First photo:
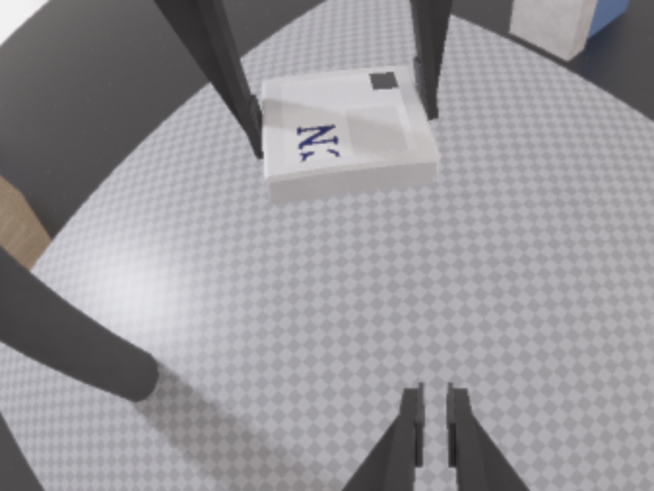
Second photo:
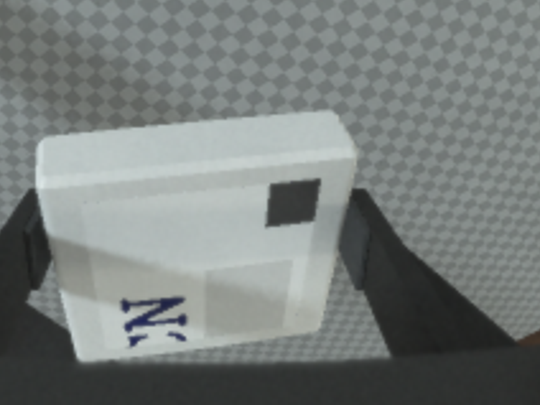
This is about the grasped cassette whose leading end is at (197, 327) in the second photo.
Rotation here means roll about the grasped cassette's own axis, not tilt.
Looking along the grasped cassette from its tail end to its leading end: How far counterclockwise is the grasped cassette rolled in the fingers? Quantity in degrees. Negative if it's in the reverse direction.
9.2
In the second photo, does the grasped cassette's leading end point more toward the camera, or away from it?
Away
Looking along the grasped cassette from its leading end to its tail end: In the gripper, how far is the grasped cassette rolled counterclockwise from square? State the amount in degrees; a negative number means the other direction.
-9.2
